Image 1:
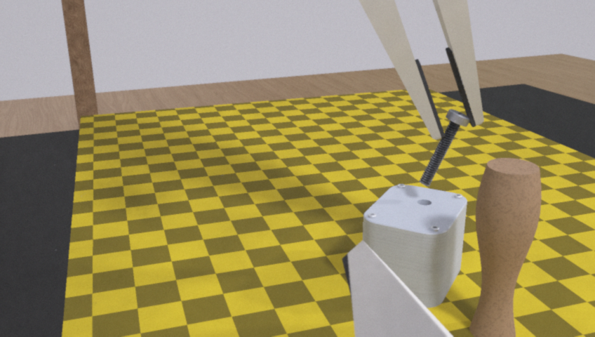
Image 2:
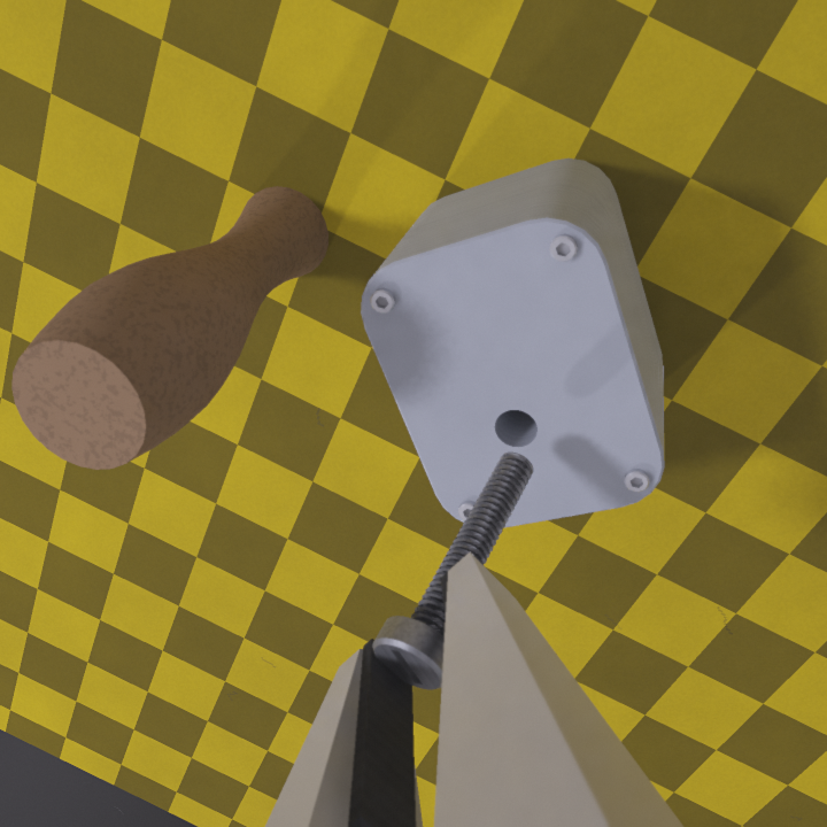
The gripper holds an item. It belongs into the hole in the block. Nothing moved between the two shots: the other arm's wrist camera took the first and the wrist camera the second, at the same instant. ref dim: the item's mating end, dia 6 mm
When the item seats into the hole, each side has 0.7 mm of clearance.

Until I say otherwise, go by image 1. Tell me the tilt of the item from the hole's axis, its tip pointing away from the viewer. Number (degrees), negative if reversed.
-6
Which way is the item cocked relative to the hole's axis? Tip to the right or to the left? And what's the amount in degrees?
22 degrees left
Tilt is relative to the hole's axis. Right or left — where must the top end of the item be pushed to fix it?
It must be pushed to the left.
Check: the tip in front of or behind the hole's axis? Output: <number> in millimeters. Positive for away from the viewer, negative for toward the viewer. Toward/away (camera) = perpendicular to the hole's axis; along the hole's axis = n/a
+2
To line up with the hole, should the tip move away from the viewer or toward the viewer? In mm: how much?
2 mm toward
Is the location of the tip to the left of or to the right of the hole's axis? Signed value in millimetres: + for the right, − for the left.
-1
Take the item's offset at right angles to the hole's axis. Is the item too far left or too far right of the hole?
left
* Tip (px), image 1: (424, 183)
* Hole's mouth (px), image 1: (424, 202)
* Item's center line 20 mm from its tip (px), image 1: (442, 148)
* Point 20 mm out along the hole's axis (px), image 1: (426, 165)
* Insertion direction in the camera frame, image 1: [0.01, 0.94, 0.35]
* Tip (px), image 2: (517, 463)
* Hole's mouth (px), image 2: (515, 428)
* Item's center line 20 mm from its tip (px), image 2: (466, 557)
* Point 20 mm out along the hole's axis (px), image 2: (498, 492)
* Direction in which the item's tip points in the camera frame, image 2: [0.45, -0.67, 0.58]
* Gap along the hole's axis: 10 mm
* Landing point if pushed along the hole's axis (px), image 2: (525, 434)
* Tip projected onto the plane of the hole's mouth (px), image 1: (422, 200)
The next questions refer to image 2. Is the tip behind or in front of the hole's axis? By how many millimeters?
1 mm behind
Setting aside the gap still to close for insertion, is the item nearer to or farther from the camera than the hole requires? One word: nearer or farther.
farther
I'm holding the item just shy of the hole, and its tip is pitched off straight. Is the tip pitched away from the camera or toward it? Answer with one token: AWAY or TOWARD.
TOWARD
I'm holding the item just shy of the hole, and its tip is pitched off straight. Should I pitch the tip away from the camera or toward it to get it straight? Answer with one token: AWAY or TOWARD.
AWAY
